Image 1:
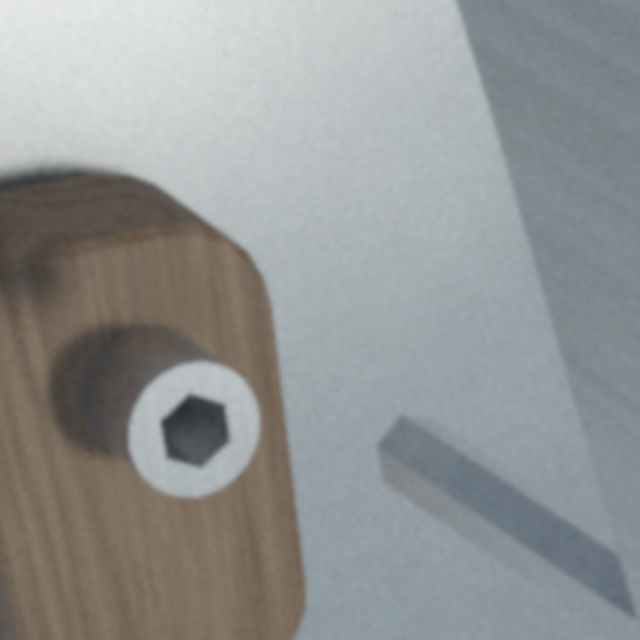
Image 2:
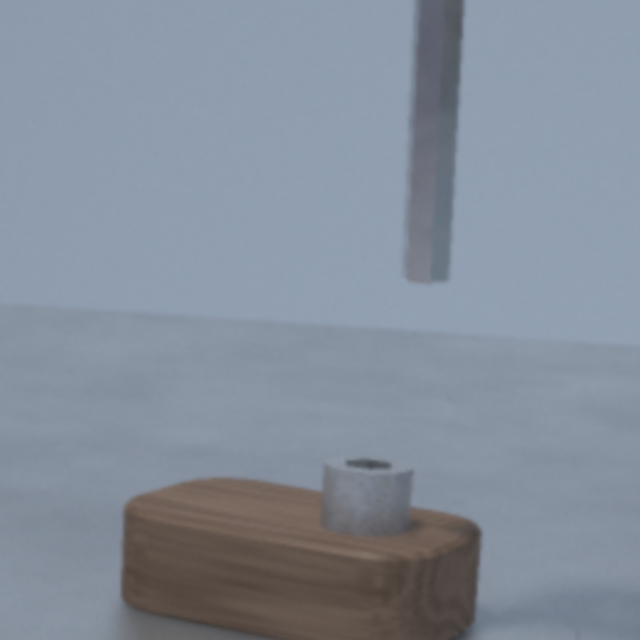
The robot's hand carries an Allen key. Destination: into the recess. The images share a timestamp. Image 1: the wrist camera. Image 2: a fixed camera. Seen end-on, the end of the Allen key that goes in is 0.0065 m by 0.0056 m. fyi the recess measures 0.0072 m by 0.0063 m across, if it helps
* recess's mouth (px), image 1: [195, 431]
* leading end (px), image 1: [405, 448]
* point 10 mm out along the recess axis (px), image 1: [253, 479]
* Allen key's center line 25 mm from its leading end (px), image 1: [611, 584]
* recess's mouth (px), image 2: [368, 464]
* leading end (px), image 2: [425, 280]
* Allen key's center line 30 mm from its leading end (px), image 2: [437, 43]
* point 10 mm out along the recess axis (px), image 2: [373, 392]
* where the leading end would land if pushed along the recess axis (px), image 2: [410, 480]
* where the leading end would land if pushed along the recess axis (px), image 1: [237, 319]
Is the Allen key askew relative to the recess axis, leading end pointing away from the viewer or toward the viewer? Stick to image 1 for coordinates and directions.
toward
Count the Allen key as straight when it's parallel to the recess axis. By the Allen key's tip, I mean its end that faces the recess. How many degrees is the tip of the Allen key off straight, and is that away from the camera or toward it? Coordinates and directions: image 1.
2°, toward the camera
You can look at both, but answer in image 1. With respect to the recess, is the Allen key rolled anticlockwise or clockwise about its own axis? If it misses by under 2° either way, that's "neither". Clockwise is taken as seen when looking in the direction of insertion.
anticlockwise
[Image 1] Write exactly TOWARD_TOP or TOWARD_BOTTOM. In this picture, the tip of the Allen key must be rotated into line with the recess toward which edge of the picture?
TOWARD_TOP
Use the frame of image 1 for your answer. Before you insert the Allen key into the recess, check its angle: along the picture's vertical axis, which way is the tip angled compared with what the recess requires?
Down
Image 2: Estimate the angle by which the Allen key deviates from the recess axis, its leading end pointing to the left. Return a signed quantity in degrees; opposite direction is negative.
-1
